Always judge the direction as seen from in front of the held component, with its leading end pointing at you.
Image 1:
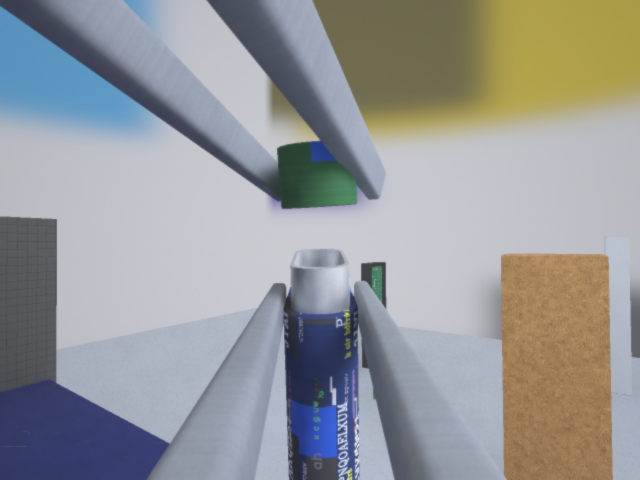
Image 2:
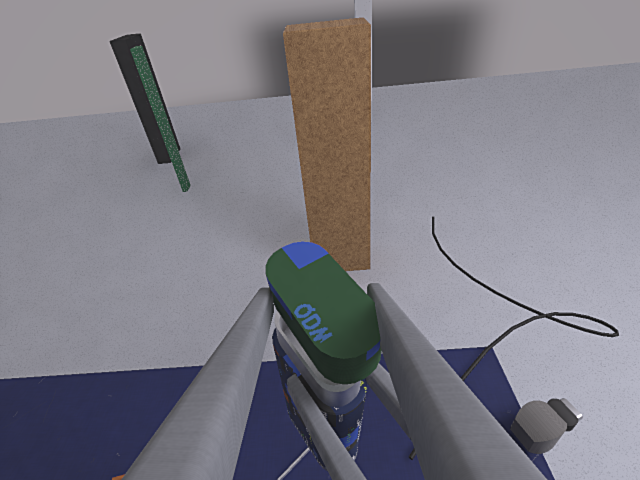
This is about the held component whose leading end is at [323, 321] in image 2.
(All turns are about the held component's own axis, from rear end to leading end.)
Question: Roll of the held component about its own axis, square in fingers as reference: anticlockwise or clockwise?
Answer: clockwise

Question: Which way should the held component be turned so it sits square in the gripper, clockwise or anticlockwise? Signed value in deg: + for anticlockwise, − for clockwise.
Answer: 31
